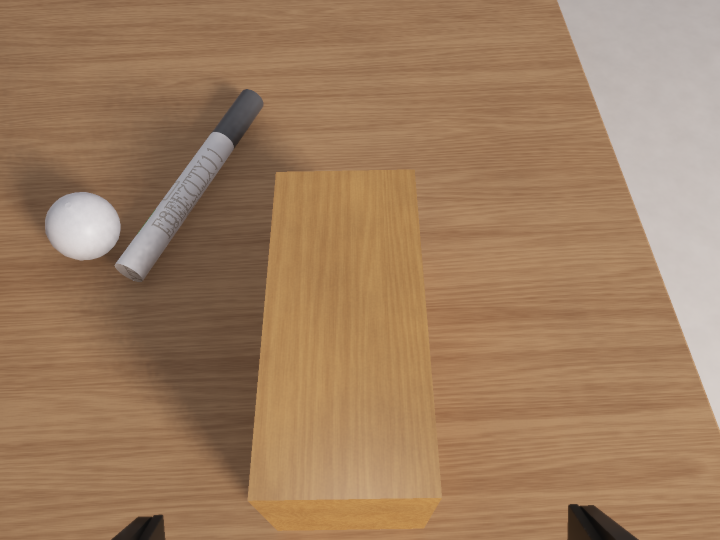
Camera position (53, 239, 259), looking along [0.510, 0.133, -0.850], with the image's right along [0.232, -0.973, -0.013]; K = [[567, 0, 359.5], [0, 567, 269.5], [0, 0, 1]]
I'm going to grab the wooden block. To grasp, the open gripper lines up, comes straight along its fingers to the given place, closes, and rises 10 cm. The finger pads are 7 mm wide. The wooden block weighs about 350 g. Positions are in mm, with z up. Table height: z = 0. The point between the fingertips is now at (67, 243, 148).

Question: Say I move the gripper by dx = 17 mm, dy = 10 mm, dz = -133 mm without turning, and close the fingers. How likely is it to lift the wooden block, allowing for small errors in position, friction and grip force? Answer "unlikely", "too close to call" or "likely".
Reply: too close to call
